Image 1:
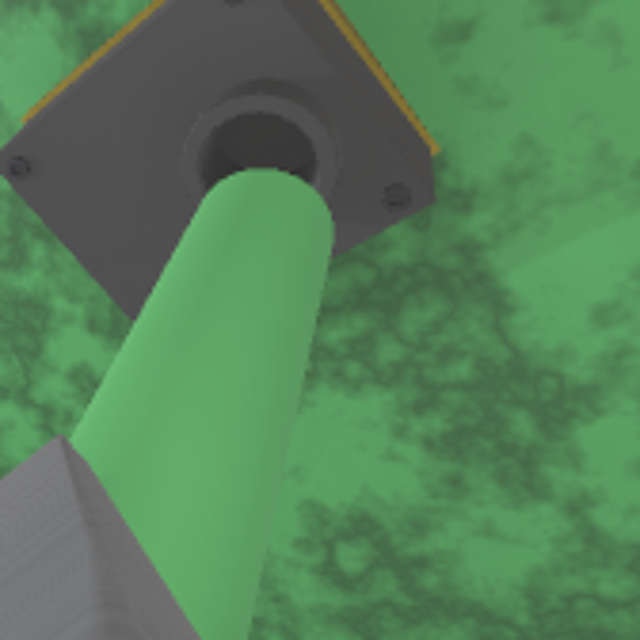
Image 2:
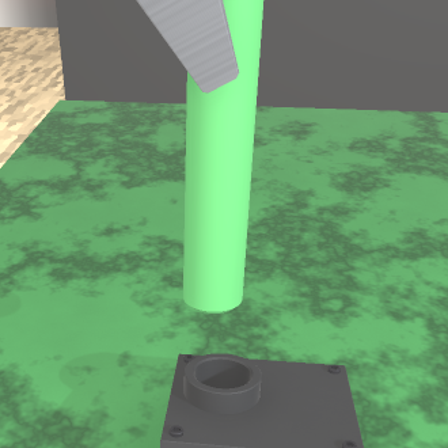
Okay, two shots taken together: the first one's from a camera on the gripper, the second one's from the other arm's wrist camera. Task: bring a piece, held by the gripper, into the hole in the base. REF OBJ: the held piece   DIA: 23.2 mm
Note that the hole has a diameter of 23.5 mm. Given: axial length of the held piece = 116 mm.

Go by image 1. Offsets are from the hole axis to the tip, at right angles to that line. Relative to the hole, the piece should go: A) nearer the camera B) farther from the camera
B

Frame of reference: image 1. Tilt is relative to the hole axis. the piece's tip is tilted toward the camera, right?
no

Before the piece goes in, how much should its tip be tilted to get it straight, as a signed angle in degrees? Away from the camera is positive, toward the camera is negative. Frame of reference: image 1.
-2°

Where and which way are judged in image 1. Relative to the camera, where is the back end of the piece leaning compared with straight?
Toward the camera

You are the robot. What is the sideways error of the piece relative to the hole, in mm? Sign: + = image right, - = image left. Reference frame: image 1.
+4.1 mm

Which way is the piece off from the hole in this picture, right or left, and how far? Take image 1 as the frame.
Right, 4.1 mm

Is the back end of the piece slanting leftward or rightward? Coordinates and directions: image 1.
It slants leftward.

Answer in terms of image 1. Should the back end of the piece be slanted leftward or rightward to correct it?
It should be slanted rightward.

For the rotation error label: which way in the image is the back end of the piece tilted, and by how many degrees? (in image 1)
Left, 3°
